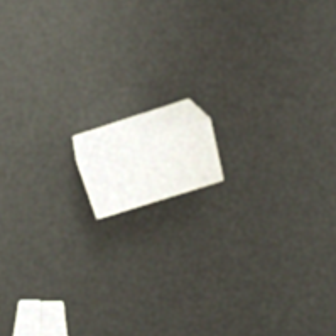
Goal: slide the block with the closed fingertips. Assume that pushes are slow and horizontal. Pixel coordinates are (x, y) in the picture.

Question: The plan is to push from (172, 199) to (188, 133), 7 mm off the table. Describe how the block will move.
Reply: It slides, and turns counterclockwise by about 40° (seen from above).
